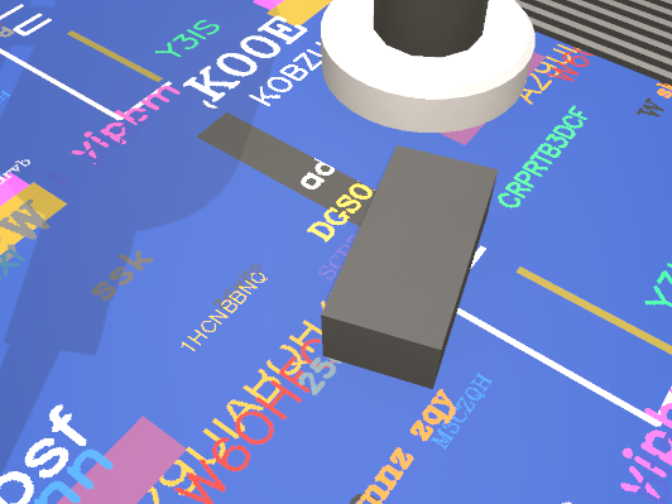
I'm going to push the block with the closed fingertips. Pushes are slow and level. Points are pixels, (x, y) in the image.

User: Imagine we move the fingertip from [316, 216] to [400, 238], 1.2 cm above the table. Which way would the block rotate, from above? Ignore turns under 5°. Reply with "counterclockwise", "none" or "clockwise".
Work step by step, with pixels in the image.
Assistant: In the image, it goes mostly right.
The center of mass is at [413, 259].
The push's line passes above the center of mass.
Pushing right, above the center of mass, turns it clockwise.
Answer: clockwise
